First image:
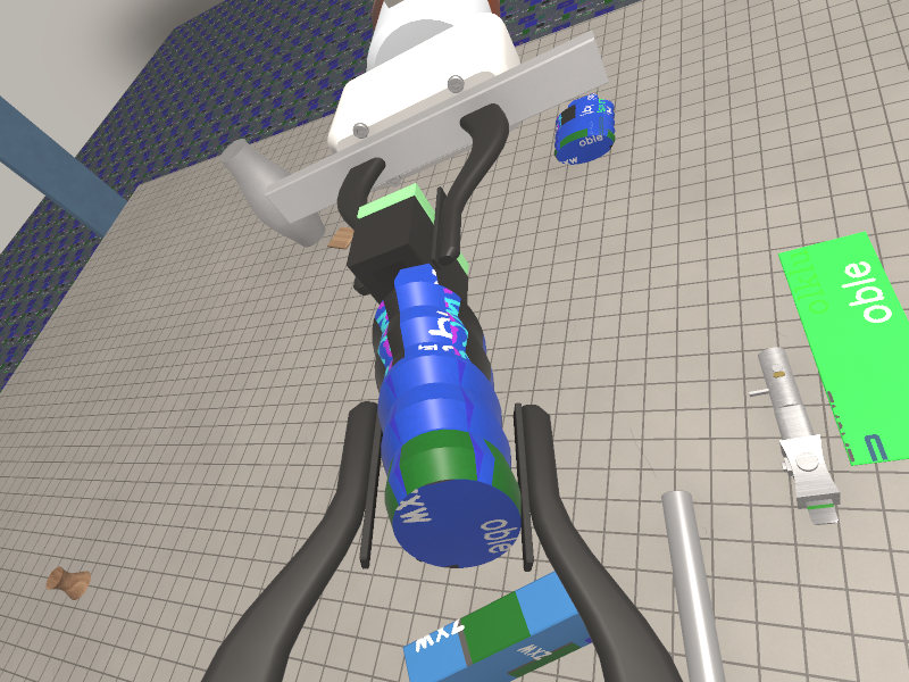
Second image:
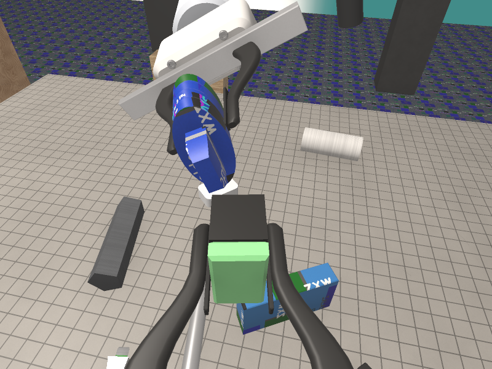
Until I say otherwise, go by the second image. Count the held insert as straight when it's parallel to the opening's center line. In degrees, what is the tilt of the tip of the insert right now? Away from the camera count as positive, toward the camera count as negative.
-7°

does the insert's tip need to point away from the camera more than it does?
yes

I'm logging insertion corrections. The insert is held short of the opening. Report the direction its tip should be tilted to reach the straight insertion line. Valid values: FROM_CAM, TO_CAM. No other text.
FROM_CAM

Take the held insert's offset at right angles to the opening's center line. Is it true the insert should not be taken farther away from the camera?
No

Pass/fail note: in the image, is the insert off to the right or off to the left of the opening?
Off to the left

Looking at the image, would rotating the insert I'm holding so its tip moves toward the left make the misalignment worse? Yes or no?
No

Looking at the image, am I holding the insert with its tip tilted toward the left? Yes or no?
No
